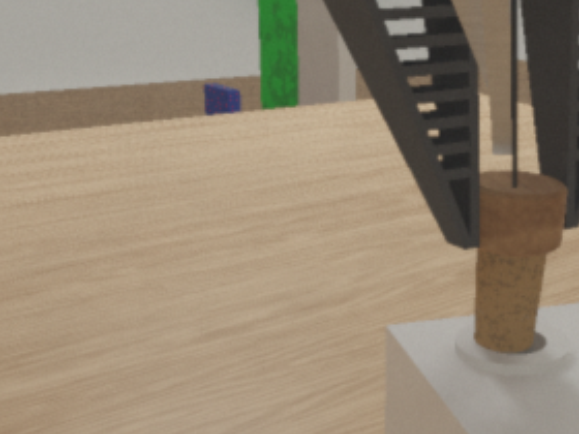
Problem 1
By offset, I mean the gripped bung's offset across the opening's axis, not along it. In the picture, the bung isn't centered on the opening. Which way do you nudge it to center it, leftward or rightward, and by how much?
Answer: Rightward, 2.5 mm

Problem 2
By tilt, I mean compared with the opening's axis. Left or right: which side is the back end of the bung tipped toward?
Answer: Right

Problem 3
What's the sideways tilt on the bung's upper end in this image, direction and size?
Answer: Right, 2°
